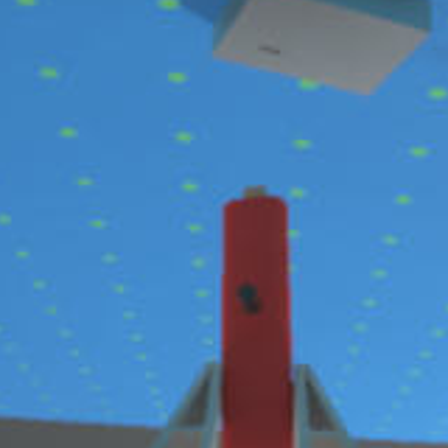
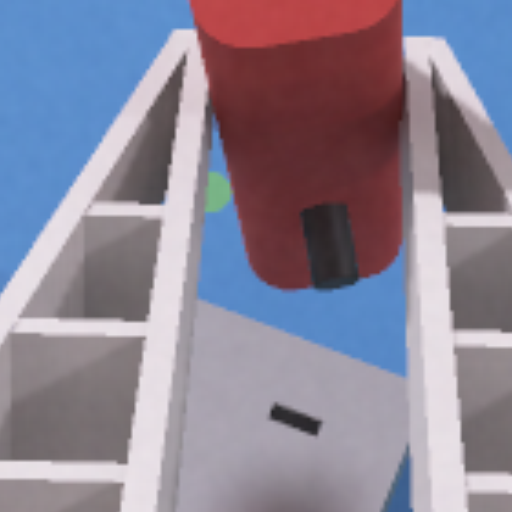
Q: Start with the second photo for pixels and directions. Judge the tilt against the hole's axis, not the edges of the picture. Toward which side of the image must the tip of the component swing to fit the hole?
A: Left
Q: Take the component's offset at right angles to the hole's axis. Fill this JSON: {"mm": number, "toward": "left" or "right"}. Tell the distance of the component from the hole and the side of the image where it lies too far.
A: {"mm": 1, "toward": "right"}
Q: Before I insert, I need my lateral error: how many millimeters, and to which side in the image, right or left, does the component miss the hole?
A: 1 mm, right
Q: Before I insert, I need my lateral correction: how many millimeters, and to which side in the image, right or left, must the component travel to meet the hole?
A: 1 mm, left
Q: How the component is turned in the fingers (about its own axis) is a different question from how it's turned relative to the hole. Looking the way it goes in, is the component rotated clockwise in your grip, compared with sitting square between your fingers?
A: No
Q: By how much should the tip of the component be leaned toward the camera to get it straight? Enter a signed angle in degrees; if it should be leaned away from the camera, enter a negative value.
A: 11°
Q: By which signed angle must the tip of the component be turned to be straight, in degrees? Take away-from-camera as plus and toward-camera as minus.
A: -11°
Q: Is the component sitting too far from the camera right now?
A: Yes
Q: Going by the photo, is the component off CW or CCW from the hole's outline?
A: It's off 31° CCW.
